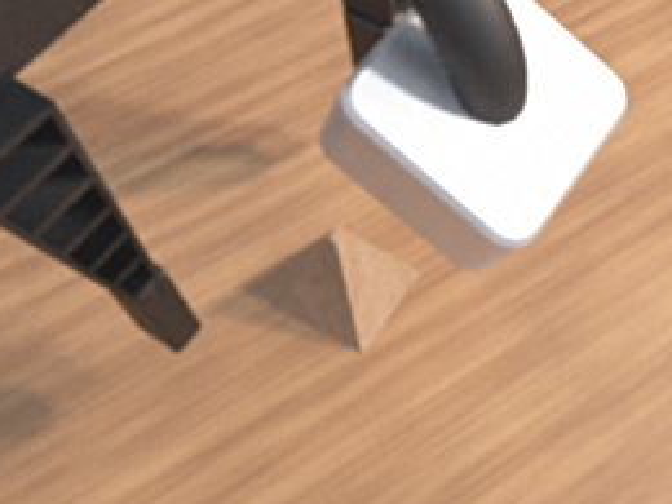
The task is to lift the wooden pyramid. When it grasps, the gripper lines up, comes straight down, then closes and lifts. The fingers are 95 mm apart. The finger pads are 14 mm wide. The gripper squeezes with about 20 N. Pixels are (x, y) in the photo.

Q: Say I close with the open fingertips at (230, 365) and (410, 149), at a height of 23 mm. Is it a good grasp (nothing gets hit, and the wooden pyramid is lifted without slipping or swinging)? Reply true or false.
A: true
